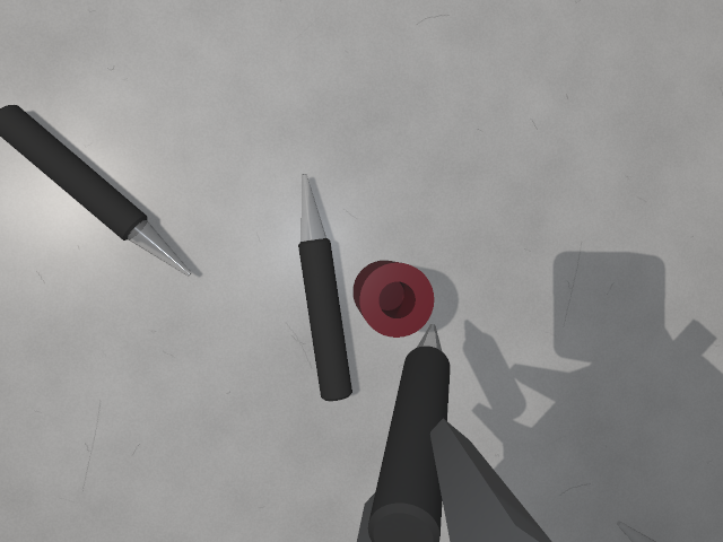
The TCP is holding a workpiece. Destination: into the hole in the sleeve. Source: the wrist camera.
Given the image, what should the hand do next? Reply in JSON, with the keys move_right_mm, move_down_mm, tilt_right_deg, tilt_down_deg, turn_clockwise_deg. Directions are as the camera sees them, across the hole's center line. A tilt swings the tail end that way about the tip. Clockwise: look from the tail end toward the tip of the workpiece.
{"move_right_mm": -8.4, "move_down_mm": -6.5, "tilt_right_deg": 14, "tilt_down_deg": -16, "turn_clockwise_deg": 0}
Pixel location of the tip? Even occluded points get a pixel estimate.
[432, 326]
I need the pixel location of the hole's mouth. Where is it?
[397, 300]
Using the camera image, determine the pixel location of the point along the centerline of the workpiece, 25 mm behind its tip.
[426, 368]
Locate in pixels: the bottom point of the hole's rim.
[397, 318]
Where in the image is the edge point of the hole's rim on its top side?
[397, 281]
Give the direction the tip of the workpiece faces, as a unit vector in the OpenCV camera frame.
[0.16, -0.32, 0.94]
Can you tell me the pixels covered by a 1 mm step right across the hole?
3.2
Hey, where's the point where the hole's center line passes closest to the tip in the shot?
[403, 304]
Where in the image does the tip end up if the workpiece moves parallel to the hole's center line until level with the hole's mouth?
[424, 320]
